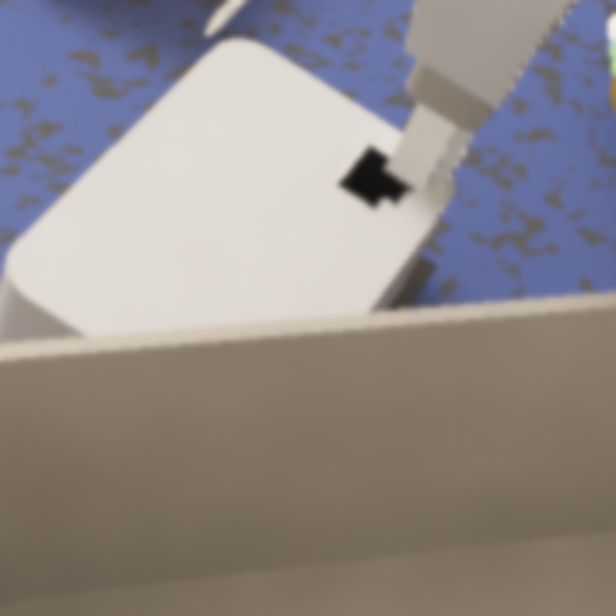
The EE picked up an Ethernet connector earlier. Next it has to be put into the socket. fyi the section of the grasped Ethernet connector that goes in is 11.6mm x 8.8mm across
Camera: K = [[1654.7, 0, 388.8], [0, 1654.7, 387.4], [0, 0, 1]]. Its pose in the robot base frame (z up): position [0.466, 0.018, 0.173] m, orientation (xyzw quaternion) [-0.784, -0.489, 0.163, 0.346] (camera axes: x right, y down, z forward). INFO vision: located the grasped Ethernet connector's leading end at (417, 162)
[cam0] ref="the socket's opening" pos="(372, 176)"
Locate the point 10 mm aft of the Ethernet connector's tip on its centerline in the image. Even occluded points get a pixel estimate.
(442, 116)
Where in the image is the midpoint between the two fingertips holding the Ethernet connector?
(479, 46)
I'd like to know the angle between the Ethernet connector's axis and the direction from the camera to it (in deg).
51
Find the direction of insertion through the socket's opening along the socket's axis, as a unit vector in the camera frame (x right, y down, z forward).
[-0.34, 0.57, 0.75]
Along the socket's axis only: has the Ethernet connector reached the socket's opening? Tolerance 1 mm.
Yes
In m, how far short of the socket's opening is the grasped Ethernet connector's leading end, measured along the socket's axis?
0.0004 m
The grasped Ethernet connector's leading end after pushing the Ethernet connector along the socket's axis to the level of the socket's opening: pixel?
(417, 164)
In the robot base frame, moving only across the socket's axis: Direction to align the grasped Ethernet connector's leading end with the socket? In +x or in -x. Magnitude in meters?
0.0015 m +x
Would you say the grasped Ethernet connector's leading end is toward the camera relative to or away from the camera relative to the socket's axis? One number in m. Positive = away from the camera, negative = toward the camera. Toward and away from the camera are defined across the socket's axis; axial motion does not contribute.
0.0073
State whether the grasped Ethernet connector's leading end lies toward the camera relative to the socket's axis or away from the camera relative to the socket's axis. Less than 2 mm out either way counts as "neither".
Away
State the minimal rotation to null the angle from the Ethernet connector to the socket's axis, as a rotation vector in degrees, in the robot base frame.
[2, 2, -1]
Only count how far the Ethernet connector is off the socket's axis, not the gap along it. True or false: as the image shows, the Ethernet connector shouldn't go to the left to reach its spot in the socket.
False
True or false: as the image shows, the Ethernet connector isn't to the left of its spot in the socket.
True
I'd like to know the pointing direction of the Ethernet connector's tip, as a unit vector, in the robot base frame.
[-0.20, -0.20, -0.96]
